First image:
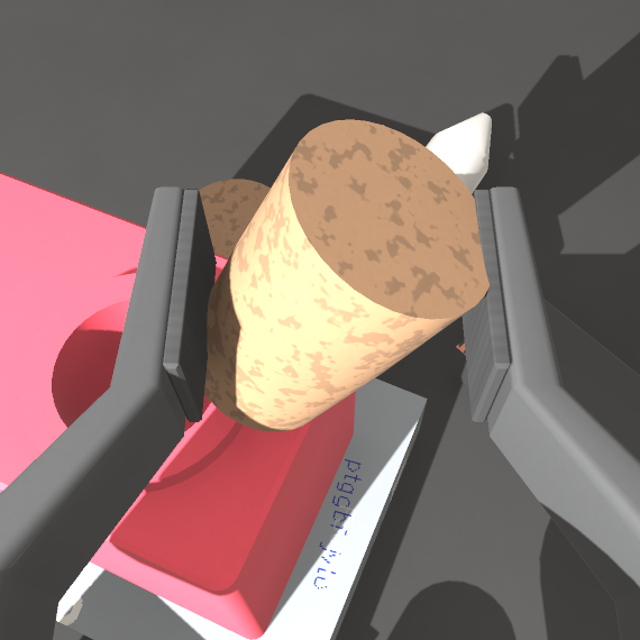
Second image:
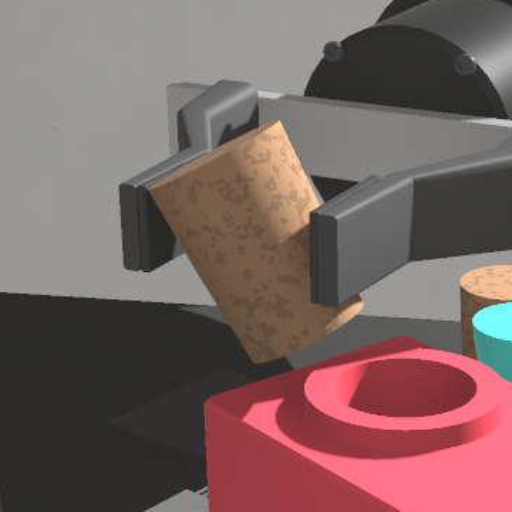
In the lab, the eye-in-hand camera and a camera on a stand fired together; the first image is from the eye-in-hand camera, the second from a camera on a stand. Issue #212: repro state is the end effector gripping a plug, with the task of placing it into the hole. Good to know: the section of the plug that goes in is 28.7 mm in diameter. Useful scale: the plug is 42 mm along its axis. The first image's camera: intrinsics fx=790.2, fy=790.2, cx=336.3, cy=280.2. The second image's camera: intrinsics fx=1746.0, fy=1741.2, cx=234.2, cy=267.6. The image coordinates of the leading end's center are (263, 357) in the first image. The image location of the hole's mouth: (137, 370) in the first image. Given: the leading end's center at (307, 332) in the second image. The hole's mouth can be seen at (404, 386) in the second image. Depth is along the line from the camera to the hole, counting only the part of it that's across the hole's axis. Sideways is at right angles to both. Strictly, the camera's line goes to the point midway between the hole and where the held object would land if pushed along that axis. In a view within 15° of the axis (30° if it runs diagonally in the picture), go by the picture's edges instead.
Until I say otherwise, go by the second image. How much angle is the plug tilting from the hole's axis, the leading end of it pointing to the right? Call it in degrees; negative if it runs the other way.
27
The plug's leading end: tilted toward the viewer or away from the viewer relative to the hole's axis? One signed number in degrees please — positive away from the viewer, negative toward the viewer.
-11
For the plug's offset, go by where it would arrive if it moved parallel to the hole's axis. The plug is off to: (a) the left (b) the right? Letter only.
a
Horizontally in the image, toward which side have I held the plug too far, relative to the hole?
The left.
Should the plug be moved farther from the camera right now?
No
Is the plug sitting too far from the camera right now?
Yes
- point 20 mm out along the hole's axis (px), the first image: (108, 315)
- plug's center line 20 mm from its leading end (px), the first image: (318, 297)
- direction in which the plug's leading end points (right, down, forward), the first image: [-0.47, 0.51, 0.72]
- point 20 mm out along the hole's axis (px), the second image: (404, 294)
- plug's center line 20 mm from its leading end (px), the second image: (262, 248)
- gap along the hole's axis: 7.3 mm
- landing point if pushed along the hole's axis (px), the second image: (308, 365)
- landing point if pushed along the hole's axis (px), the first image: (266, 375)
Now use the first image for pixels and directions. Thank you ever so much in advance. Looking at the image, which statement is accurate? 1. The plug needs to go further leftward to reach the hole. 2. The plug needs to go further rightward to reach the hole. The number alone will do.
1
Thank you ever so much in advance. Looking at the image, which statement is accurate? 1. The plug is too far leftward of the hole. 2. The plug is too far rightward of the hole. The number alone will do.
2
